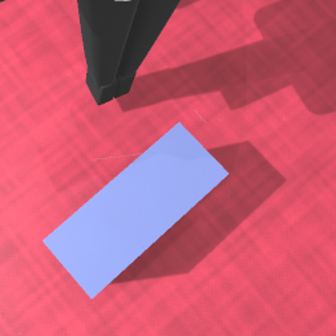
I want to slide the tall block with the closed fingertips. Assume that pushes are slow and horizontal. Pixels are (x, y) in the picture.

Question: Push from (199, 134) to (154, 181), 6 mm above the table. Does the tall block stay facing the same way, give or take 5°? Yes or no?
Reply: Yes
